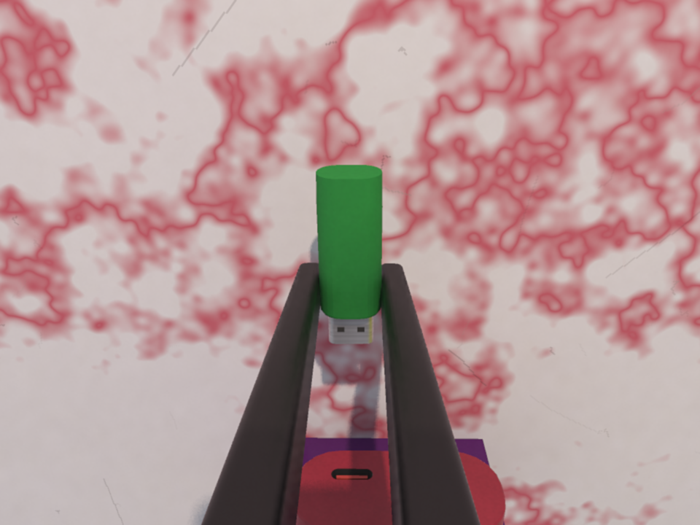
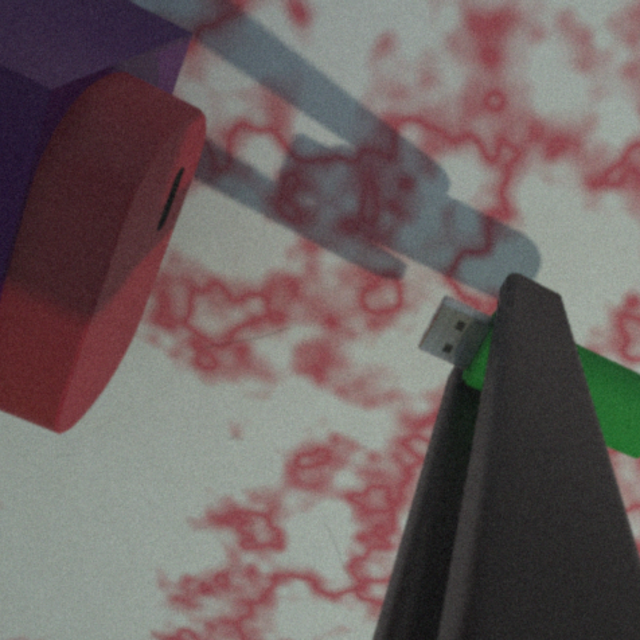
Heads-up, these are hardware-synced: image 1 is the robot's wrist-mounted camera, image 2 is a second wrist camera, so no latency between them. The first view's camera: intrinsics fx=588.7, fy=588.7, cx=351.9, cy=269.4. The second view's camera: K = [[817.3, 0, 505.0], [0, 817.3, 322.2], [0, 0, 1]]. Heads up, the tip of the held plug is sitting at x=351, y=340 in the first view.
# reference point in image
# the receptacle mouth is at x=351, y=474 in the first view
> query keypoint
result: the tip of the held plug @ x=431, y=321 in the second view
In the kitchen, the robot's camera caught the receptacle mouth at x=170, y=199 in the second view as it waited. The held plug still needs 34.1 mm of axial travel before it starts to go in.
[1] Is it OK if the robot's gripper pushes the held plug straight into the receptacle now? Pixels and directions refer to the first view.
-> Yes. It's lined up and straight, so push it straight in.
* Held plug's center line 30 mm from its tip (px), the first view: x=349, y=188
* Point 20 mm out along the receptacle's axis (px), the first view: x=351, y=400
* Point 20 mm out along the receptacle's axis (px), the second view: x=327, y=273
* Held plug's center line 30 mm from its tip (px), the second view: x=633, y=415
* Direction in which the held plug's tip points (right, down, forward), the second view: [-0.89, -0.42, -0.20]
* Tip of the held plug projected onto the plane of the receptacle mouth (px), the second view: x=170, y=199
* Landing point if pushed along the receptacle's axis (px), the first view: x=351, y=474
